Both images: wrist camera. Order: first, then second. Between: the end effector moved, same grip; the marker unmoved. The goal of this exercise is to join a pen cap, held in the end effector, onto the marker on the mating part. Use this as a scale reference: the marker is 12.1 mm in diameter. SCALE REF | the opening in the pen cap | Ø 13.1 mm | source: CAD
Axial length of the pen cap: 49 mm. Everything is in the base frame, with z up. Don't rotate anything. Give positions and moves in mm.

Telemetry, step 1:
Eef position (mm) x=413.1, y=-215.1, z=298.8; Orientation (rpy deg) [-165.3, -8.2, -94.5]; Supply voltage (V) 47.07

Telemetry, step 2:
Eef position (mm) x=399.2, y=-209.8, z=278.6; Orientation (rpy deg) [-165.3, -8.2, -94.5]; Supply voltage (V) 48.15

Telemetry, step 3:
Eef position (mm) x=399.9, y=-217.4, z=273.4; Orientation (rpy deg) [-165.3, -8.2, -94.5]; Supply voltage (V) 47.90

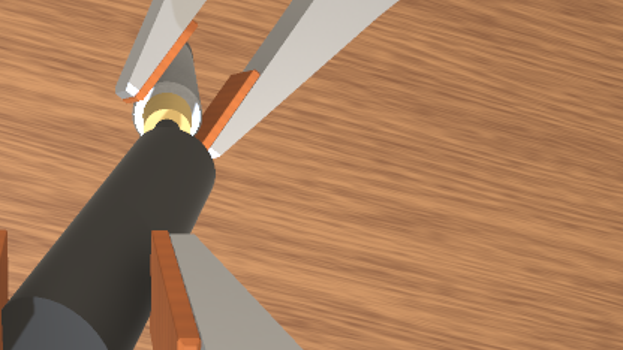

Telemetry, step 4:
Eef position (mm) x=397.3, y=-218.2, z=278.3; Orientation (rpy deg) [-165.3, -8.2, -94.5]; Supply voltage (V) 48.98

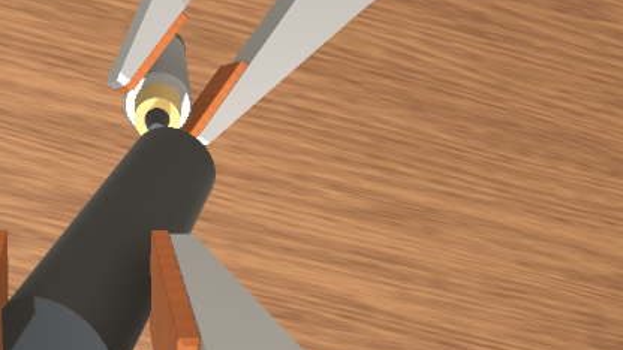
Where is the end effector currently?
x=397.3, y=-218.2, z=278.3
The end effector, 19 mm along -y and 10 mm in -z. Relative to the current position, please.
x=0.0, y=-19.0, z=-10.0
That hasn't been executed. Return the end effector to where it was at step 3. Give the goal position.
x=399.9, y=-217.4, z=273.4
